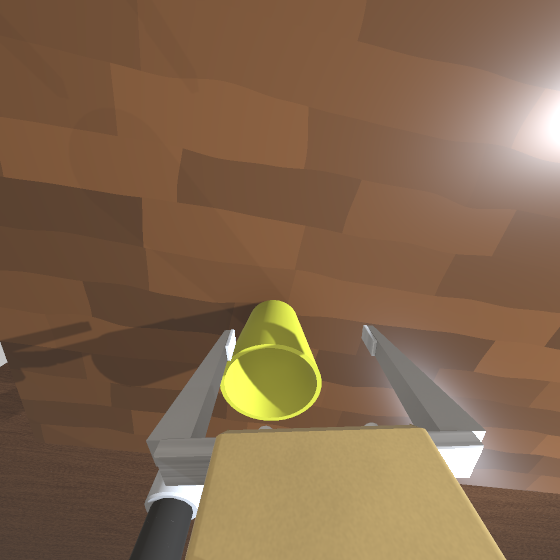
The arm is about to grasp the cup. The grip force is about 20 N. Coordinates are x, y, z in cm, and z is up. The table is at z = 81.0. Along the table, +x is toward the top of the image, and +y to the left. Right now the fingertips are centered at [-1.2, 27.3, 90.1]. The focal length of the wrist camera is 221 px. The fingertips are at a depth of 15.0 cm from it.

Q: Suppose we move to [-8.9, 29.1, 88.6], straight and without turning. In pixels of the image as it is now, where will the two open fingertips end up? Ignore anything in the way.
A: [224, 399] and [322, 396]

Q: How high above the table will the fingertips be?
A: 7.6 cm

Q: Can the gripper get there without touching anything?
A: No
